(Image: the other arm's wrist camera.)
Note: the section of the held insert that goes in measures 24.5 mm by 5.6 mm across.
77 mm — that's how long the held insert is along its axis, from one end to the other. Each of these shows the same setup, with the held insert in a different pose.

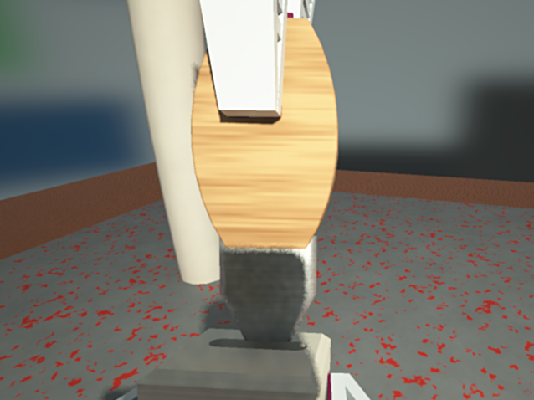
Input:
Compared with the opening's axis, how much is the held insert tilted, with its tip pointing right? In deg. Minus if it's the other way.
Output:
1
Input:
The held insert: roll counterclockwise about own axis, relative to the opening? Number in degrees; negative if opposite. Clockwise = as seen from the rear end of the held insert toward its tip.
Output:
2
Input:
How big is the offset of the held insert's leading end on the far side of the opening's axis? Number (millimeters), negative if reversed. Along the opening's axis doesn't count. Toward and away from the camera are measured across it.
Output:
1

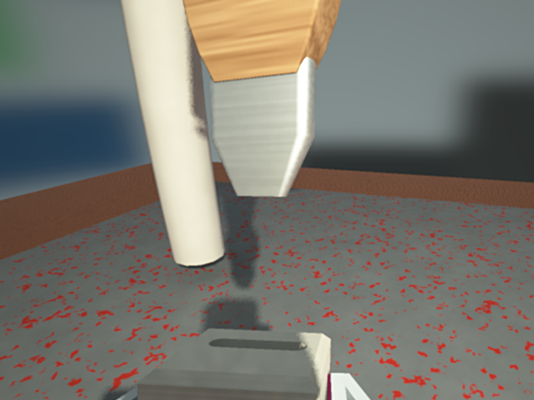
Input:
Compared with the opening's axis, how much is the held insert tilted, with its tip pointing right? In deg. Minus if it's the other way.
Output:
1
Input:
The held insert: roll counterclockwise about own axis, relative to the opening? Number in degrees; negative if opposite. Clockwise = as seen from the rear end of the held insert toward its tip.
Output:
-17
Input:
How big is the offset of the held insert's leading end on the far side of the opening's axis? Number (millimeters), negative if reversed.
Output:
-8

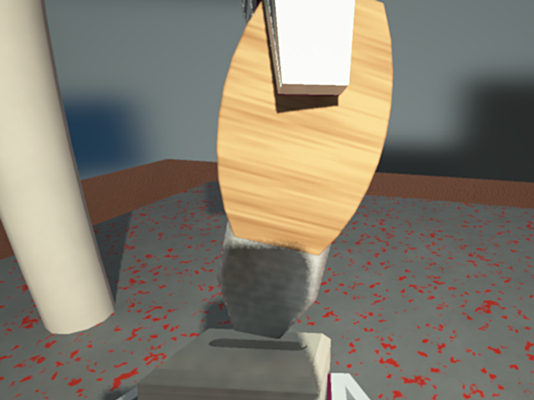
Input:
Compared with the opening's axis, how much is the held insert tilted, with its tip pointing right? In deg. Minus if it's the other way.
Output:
-11
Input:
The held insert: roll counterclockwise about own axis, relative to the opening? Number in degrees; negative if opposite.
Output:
9
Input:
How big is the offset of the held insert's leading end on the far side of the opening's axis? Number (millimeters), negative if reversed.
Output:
0

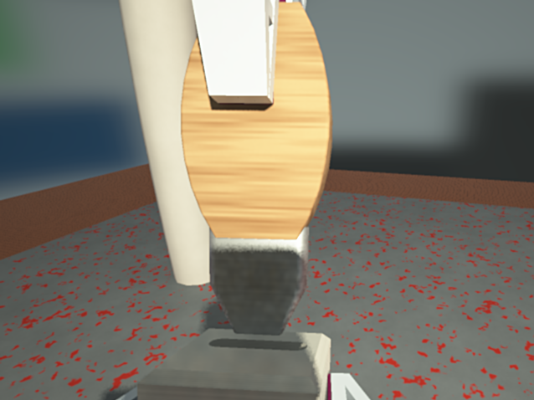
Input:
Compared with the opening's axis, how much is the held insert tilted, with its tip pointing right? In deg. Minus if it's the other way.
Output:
0
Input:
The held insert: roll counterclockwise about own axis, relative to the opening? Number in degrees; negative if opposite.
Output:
0
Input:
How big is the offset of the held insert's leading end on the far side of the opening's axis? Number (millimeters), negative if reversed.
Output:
0

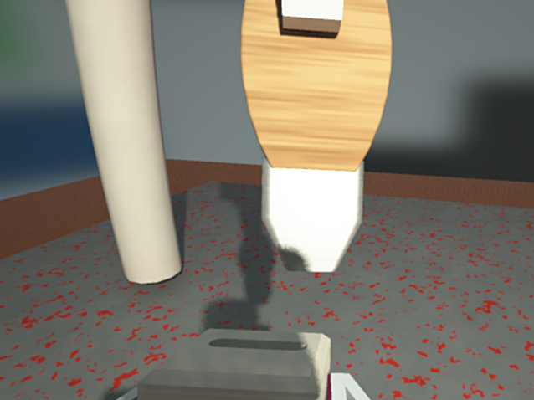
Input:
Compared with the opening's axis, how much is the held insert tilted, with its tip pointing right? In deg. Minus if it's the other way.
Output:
0
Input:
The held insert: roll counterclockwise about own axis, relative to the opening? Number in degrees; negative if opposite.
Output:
9
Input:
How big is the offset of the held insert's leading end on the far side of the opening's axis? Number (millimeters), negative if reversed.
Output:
-3

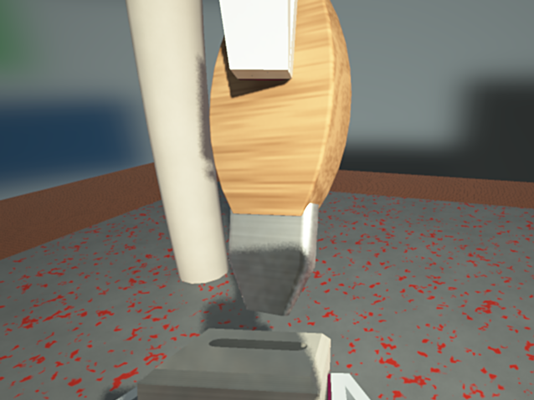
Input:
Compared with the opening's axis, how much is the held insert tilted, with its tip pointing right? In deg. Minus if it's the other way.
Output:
-2
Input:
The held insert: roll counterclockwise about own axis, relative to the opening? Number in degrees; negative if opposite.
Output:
-22
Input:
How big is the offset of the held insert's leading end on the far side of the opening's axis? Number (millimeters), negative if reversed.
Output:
-1

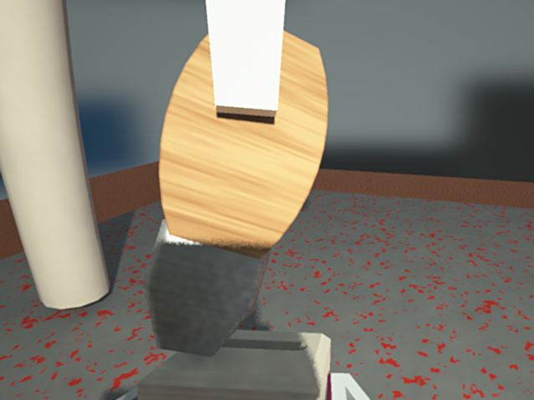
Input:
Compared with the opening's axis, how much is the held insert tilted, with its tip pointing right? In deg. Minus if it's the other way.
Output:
-16
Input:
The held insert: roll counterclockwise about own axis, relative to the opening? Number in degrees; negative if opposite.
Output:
24
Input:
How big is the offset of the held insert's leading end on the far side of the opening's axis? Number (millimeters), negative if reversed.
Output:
-6

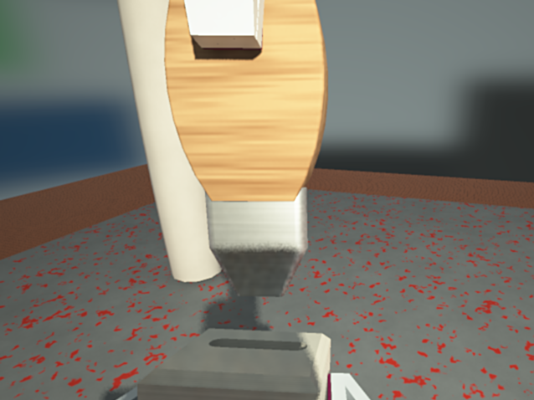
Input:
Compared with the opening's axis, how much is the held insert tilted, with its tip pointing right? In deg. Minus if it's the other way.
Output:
3
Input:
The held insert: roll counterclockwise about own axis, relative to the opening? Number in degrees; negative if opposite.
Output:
0
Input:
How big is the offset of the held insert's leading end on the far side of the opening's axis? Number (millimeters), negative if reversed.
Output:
2
